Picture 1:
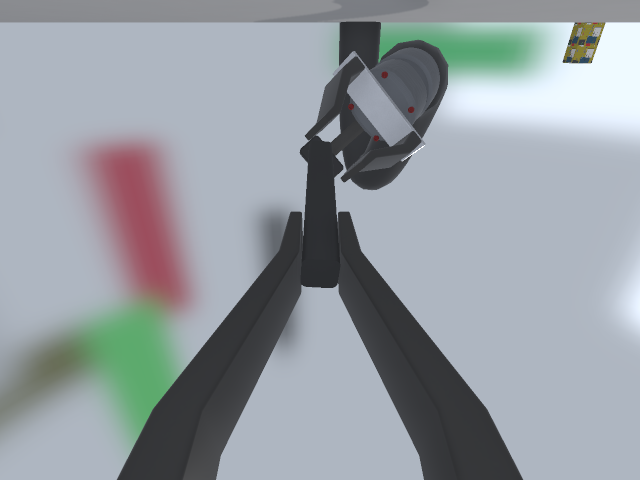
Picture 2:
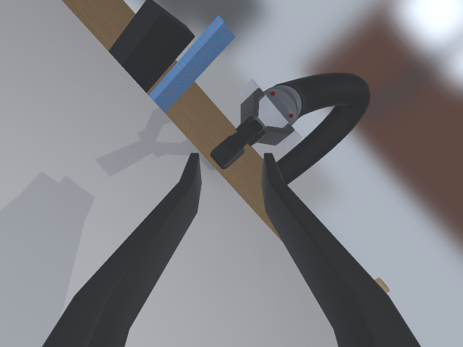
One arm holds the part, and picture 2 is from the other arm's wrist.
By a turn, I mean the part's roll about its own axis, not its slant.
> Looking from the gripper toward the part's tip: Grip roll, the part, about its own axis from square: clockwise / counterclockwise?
clockwise
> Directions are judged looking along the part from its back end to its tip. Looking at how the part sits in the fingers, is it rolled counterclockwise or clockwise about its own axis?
clockwise
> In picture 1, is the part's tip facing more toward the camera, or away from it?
away
